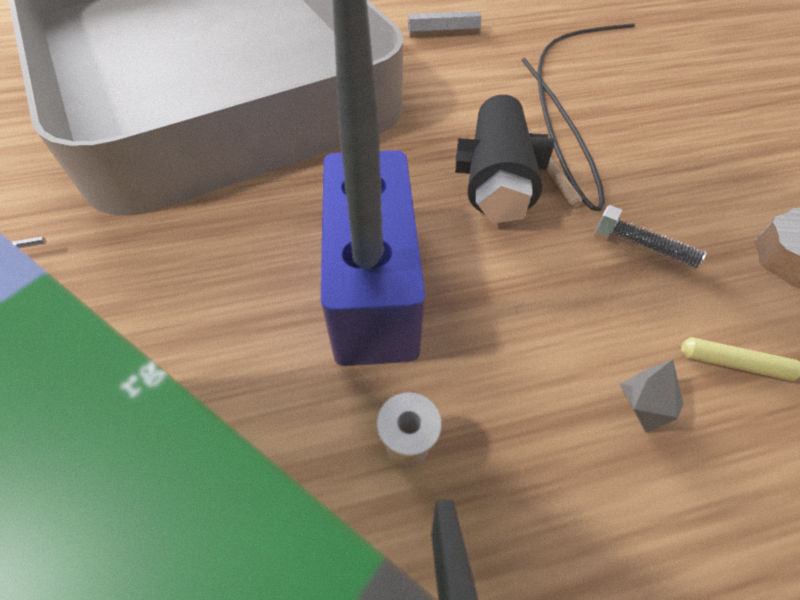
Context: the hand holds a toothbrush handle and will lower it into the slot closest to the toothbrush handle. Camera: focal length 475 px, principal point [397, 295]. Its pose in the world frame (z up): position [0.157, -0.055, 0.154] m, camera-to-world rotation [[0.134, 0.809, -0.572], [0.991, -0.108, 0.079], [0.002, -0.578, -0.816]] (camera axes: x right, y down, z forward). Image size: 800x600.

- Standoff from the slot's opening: 0.2 mm
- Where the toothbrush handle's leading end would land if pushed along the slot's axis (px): [369, 263]
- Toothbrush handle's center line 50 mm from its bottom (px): [358, 124]
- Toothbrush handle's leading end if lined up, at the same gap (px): [366, 252]
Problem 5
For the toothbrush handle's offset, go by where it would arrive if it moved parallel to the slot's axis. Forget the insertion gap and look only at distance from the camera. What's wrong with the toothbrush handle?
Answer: Too close to the camera.
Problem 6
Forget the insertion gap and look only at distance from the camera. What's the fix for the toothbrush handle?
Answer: Move it away from the camera.
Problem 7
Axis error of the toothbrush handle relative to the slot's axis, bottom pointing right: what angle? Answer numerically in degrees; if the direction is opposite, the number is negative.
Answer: 0
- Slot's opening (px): [367, 253]
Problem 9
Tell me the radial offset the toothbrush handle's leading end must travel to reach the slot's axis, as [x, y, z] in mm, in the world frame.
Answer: [-4.3, -0.2, 0.0]
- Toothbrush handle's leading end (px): [369, 263]
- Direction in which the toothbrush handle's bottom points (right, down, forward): [0.00, 0.59, 0.81]
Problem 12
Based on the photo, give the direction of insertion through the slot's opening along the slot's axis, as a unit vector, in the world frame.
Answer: [0.00, 0.00, -1.00]
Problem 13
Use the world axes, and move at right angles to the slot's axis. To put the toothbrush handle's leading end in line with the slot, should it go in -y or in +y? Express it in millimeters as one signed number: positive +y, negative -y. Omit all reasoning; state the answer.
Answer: -0.2
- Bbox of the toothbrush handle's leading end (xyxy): [360, 256, 377, 269]
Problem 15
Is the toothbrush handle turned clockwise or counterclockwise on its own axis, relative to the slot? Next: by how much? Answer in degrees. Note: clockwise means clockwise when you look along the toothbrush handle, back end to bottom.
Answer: Counterclockwise, 37 degrees
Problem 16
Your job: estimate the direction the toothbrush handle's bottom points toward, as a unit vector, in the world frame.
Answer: [0.01, 0.00, -1.00]
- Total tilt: 1 degree
